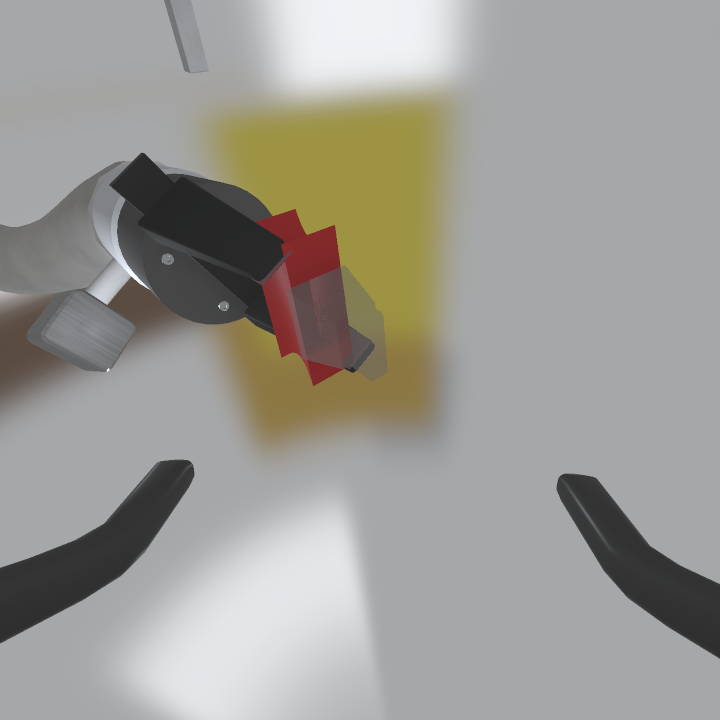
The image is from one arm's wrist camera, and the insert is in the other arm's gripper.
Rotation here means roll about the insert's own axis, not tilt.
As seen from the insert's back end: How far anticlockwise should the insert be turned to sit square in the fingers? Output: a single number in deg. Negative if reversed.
-28
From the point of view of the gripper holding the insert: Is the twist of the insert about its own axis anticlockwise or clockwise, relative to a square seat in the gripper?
anticlockwise
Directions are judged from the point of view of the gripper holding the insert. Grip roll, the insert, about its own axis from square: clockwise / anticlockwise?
anticlockwise
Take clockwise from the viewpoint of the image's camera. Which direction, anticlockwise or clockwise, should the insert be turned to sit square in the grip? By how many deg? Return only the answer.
anticlockwise, 28°
